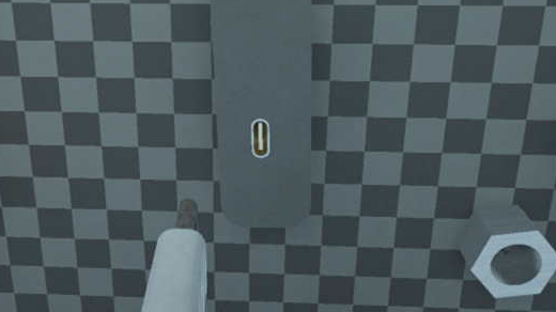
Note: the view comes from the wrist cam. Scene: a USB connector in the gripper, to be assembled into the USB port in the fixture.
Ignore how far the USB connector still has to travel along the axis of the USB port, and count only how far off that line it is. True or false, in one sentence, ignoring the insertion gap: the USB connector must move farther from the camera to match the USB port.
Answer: True, it must move farther from the camera.
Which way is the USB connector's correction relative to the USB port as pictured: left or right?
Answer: Right
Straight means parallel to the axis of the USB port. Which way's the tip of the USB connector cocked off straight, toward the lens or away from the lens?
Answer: Toward
